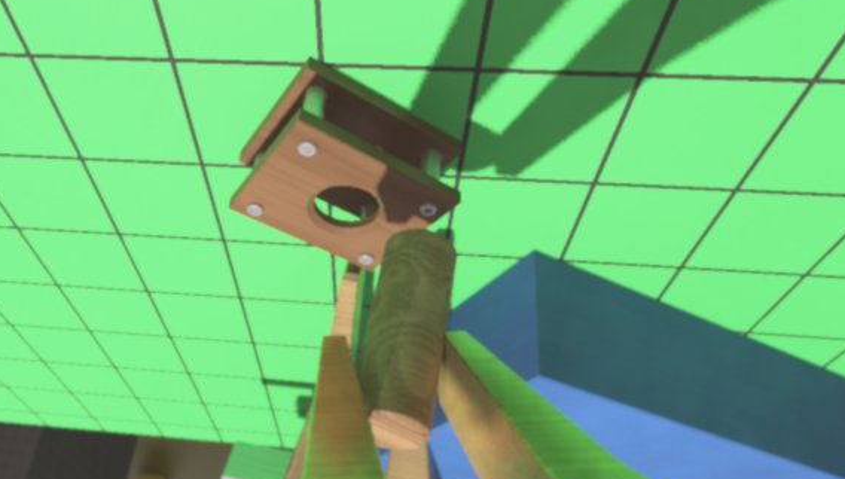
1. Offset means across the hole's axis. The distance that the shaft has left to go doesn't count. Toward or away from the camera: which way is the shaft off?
Toward the camera
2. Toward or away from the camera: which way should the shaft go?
Away from the camera
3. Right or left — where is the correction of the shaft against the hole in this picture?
Left
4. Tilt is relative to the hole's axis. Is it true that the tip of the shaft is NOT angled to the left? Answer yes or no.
yes
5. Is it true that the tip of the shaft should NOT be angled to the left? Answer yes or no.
no
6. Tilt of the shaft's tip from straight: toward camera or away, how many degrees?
Away, 1.9°
